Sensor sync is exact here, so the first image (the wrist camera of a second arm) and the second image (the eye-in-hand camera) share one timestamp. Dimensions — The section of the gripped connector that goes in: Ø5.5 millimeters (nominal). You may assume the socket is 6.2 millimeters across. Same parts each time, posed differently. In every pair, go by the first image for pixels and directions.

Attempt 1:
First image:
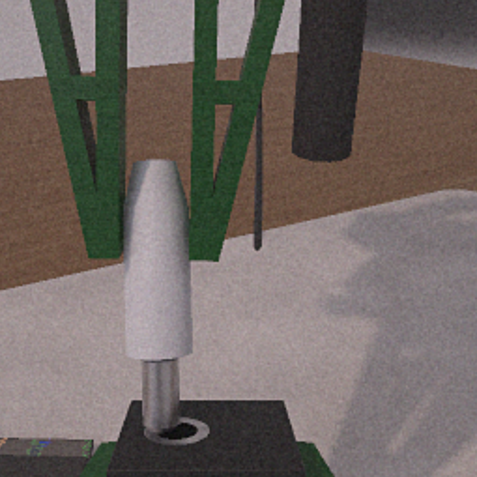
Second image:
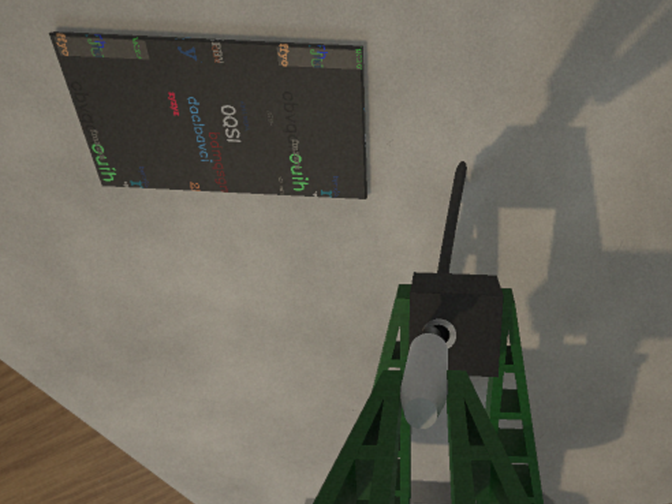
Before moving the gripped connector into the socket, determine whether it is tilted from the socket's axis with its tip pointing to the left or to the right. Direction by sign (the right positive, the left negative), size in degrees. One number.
1.3
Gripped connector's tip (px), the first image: [161, 428]
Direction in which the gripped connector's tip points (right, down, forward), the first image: [0.03, 1.00, -0.03]
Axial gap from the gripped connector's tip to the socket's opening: 0 mm

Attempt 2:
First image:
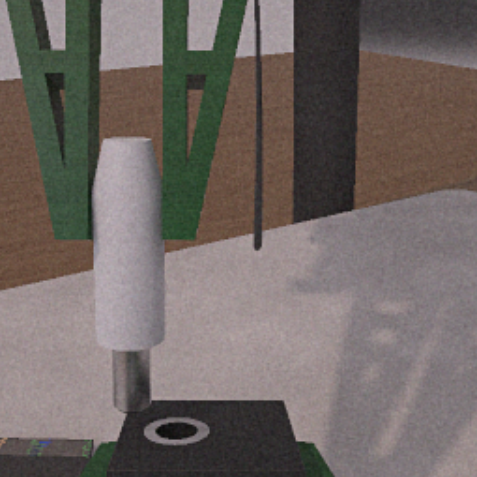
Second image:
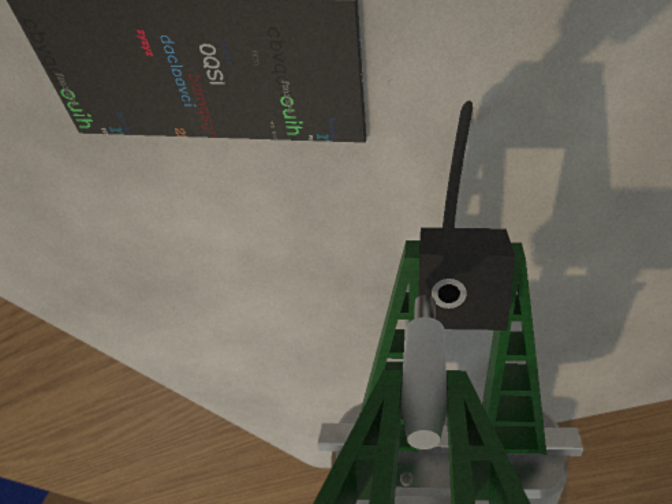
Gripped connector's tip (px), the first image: [132, 407]
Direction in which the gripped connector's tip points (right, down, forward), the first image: [-0.01, 0.98, 0.20]
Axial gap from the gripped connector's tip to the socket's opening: 3 mm
